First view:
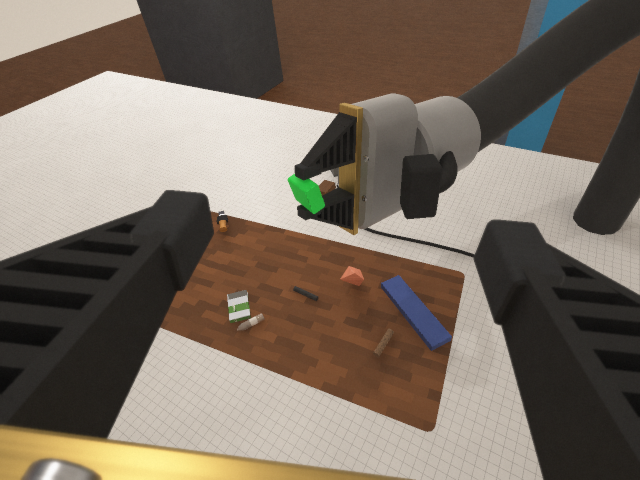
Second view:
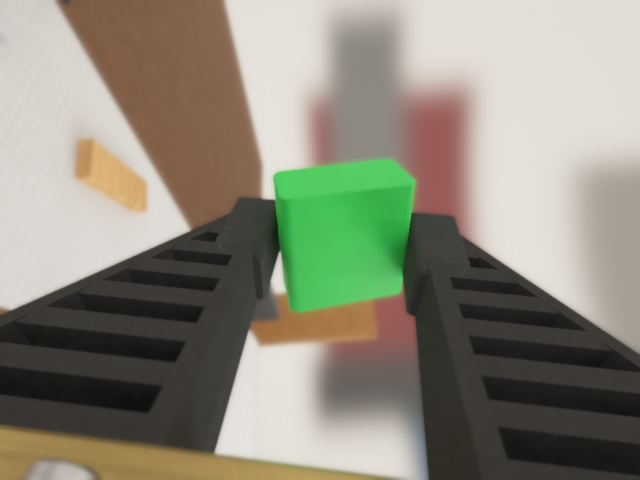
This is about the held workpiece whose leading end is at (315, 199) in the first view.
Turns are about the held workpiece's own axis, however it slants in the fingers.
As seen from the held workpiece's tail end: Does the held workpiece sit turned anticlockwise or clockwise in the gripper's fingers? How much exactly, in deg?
clockwise, 19°

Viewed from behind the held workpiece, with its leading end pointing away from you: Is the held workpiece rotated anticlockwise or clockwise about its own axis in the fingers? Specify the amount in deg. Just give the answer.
clockwise, 19°

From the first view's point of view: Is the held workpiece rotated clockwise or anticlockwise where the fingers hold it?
anticlockwise

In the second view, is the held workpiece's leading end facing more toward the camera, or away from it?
toward

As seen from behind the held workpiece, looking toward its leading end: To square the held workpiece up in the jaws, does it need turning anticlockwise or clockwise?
anticlockwise
